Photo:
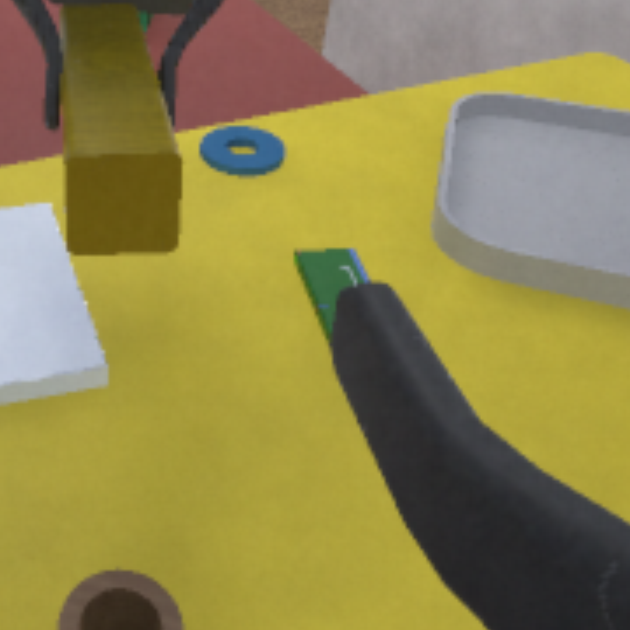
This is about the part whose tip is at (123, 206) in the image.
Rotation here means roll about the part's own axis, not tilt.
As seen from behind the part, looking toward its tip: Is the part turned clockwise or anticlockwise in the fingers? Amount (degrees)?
clockwise, 7°
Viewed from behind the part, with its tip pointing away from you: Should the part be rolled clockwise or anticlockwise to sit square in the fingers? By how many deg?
anticlockwise, 7°
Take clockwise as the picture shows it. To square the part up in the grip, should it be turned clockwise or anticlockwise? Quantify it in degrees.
clockwise, 7°
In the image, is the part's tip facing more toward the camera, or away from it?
toward
